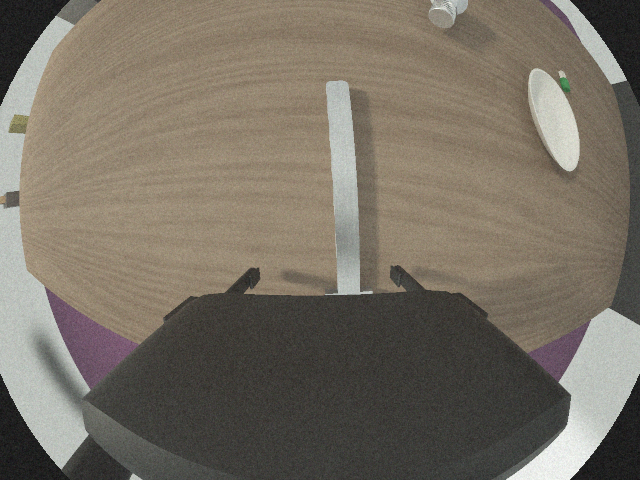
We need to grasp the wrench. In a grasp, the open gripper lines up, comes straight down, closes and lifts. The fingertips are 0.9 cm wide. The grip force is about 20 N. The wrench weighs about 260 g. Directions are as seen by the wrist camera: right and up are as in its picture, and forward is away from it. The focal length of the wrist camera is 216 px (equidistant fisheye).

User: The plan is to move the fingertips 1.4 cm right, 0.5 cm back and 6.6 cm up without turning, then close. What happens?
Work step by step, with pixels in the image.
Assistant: Open fingertips: (278, 178) and (409, 178)
Their height above the table: 0.6 cm
Way in: clear.
The fingers overlap it by 0.4 cm from their tips.
Width at the pads: 1.5 cm
Once gripped, the pads press on it head-on.
Weight: about 260 g
Center of mass: (346, 223), 3.2 cm horizontally from the middle of where it's gripped
The pads can hold that.
Answer: It's held firmly, and lifts cleanly.

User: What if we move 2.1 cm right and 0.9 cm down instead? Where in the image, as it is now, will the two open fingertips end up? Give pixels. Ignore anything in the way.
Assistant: (289, 285) and (415, 281)
